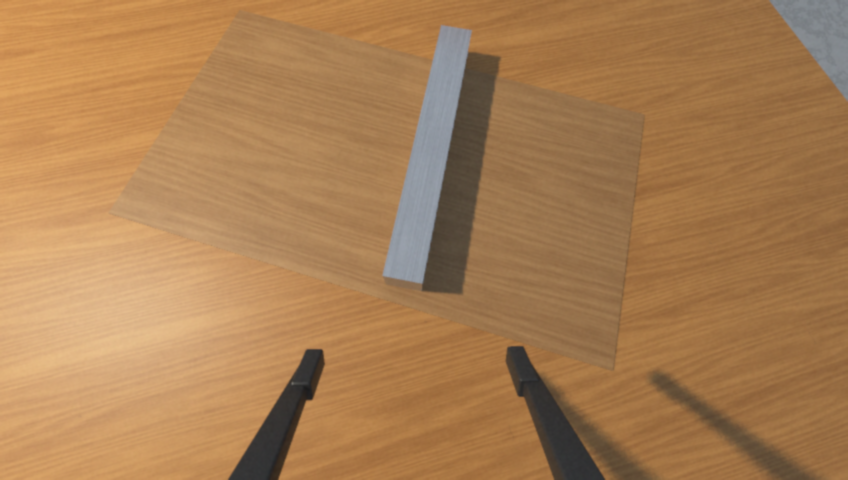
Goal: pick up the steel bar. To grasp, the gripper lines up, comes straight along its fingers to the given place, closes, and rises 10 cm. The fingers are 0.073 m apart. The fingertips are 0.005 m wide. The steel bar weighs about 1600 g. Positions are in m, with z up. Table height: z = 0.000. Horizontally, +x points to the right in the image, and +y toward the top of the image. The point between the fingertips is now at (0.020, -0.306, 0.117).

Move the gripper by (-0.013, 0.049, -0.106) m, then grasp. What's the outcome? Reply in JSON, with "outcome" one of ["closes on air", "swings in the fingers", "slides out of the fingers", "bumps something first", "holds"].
{"outcome": "slides out of the fingers"}

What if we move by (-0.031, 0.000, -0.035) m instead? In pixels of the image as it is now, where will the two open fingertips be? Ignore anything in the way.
(279, 355) and (426, 353)

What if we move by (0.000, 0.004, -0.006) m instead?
(328, 345) and (501, 343)

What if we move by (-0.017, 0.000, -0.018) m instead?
(295, 356) and (458, 353)

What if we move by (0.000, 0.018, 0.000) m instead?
(328, 309) and (502, 308)

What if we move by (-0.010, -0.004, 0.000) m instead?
(297, 367) and (481, 364)

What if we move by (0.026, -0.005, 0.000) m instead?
(388, 370) and (570, 367)

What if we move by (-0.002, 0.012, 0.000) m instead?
(323, 325) and (500, 323)

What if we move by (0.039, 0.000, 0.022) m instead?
(424, 357) and (634, 354)
